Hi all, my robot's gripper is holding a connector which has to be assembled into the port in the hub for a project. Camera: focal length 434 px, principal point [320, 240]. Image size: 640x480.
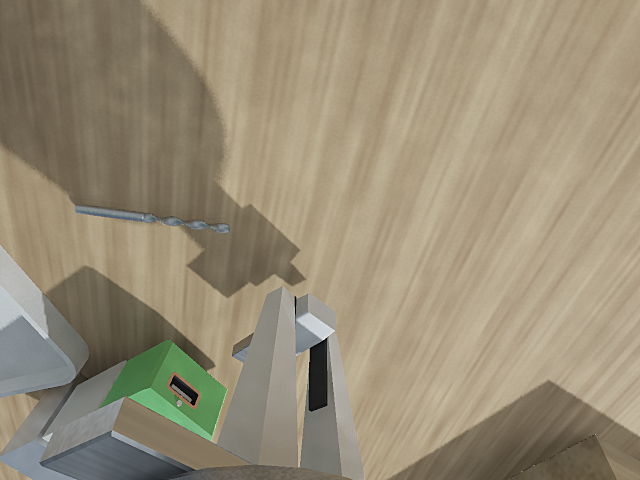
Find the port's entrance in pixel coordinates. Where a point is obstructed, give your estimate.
[184, 390]

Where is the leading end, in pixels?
[245, 358]

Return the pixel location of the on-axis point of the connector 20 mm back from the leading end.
[287, 332]

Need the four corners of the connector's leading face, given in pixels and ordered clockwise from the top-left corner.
[233, 345], [259, 360], [258, 371], [231, 356]

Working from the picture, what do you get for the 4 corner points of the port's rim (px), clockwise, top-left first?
[174, 374], [198, 394], [194, 406], [168, 386]

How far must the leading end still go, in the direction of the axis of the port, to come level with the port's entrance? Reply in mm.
28.4 mm

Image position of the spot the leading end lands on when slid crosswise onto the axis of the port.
[243, 363]

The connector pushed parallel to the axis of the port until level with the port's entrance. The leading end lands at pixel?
[187, 385]

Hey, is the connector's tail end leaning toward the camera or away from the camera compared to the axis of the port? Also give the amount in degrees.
5 degrees toward

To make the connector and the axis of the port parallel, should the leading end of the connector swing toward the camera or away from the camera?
Toward

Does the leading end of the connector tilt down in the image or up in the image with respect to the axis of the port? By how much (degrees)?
5 degrees down

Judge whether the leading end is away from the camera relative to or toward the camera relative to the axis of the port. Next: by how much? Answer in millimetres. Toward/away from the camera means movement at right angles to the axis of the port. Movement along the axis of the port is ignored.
2.1 mm away

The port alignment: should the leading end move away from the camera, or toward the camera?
Toward

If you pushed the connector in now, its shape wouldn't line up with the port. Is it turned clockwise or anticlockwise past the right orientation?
It's turned anticlockwise past it.

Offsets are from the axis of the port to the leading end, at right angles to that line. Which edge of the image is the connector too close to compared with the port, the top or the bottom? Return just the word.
top

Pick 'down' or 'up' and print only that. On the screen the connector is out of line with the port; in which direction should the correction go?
down
